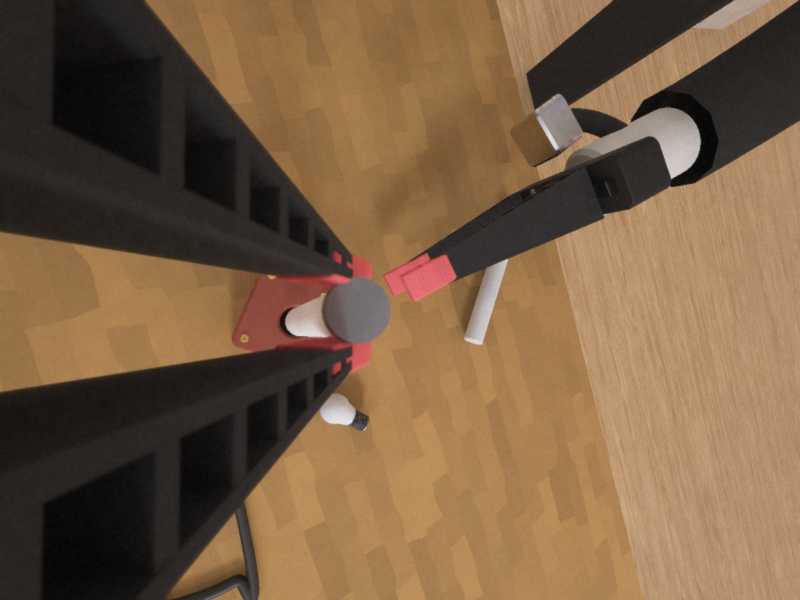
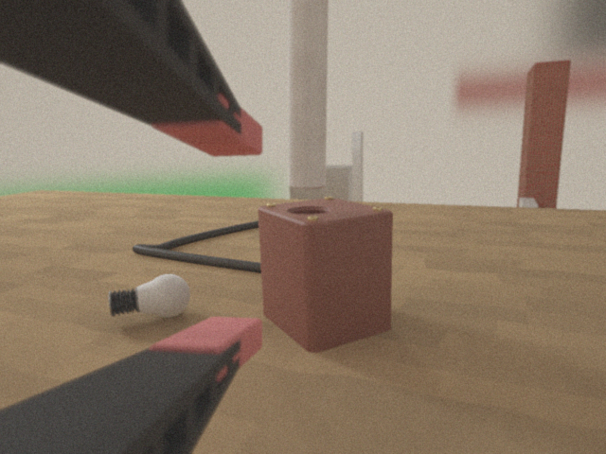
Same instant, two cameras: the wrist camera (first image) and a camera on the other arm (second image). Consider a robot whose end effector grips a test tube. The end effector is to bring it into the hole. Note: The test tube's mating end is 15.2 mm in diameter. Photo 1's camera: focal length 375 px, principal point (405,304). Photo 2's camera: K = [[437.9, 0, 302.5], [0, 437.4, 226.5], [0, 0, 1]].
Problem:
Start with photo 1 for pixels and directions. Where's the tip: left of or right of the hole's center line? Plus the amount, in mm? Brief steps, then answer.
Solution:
Tip at (300,321), hole at (295,321)
Gap along the axis ≈ 9.6 mm
Pushed straight in, it lands at (297,321)
Its miss has a component of 1.9 px right
Scale that way ≈ 1.88 px/mm
Offset = 1.9 / 1.88 = 1.0 mm
Answer: 1.0 mm right
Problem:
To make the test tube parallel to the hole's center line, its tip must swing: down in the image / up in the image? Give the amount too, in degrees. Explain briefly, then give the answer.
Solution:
Tip at (300,321)
50 mm back along its center line: (319,317)
If it were straight, that would be at (321,321)
The difference has a component of 3.4 px up in the image
At about 2.47 px/mm, that's 3.4 / 2.47 = 1.4 mm
Its tail end leans asin(1.4 / 50) = 2° that way, so its tip points down in the image
Answer: 2 deg up
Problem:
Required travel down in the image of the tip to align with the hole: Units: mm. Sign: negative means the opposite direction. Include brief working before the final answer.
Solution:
Tip at (300,321), hole at (295,321)
Gap along the axis ≈ 9.6 mm
Pushed straight in, it lands at (297,321)
Its miss has a component of 0.1 px down in the image
Scale that way ≈ 1.83 px/mm
Offset = 0.1 / 1.83 = 0.1 mm
Answer: -0.1
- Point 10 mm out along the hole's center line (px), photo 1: (298,321)
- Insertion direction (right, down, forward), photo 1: [-0.42, 0.04, 0.90]
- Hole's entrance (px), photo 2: (309,209)
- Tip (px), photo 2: (307,187)
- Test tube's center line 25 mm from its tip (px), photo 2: (307,124)
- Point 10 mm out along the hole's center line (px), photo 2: (308,185)
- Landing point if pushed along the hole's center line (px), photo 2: (307,210)
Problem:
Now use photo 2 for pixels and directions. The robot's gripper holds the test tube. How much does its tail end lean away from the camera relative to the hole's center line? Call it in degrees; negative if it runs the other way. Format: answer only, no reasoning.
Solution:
0
